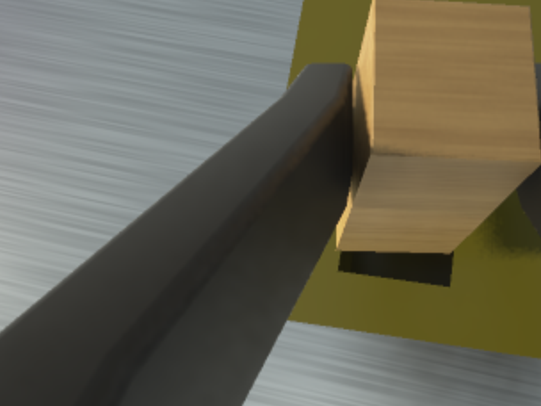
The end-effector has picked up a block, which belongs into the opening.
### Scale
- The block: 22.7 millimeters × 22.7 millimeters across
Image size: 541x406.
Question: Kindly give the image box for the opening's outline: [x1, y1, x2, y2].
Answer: [337, 157, 462, 287]
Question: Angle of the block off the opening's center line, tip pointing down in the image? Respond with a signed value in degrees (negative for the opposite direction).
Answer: 7
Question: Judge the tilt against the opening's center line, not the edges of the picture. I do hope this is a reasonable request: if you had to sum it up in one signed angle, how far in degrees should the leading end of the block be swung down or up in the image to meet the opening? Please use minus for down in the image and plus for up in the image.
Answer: +7°
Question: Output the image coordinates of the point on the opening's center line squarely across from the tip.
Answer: (396, 213)
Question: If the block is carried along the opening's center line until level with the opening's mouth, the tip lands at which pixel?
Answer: (398, 202)
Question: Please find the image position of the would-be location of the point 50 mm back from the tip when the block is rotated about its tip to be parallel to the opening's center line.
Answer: (366, 152)
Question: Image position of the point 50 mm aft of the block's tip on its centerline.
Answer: (435, 113)
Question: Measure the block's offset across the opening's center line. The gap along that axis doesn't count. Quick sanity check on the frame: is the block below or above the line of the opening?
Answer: Above
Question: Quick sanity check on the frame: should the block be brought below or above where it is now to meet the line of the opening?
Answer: Below
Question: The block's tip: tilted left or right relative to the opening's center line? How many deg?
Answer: Left, 12°
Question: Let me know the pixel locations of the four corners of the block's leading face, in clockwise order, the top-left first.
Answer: (339, 137), (447, 142), (450, 253), (335, 250)
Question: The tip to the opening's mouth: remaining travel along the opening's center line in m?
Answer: Can't tell exactly from nearly end-on: probably 0.0110 to 0.0310 m. A side view would settle it.
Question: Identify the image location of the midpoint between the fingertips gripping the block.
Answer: (431, 117)
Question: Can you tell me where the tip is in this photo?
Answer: (393, 194)
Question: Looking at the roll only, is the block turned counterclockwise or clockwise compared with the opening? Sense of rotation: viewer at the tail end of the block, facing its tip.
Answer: Counterclockwise
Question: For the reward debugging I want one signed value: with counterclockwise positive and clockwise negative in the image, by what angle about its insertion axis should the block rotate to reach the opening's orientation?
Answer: -8°
